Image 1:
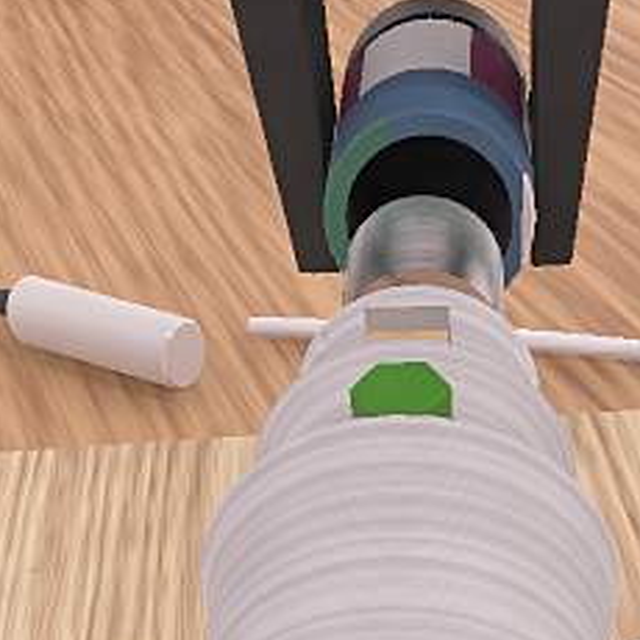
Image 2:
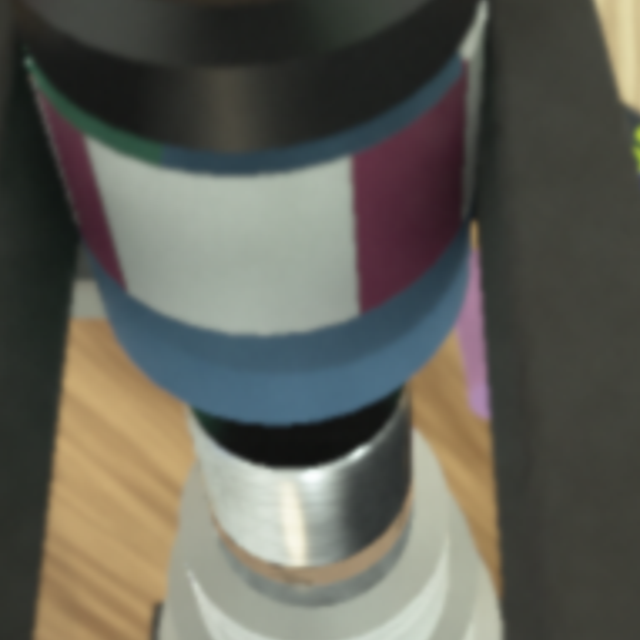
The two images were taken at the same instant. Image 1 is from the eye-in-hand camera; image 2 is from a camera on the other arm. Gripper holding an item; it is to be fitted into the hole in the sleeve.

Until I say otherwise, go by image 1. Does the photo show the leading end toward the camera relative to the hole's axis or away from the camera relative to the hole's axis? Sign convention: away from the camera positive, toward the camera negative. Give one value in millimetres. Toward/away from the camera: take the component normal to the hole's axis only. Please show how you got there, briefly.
Image 1: leading end at (424, 271), hole at (429, 223)
Image 2: leading end at (295, 368), hole at (285, 259)
Let g be the gap along the axis, d the offset away from image 1's camera, and s the offset to the right in image 1
s ≈ -0.2 mm
In image 1 it looks 4.2 mm out along the axis: 0.45 g + 0.9 d = 4.2
In image 2 it looks 7.0 mm out along the axis: 0.57 g - 0.82 d + 0.02 s = 7.0
Solving: g = 11.1 mm, d = -0.9 mm
Final answer: -0.9

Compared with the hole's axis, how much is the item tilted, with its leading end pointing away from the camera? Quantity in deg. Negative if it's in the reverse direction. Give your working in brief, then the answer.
If it were straight, the item would be seen about 28° from end-on
It's seen about 28° from end-on
Its back end leans 28 - 28 = 0°
Final answer: 0
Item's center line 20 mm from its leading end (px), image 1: (419, 392)
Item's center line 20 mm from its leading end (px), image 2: (313, 503)
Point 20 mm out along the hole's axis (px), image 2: (305, 422)
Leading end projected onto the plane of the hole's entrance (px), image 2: (283, 272)
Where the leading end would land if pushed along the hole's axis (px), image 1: (427, 214)
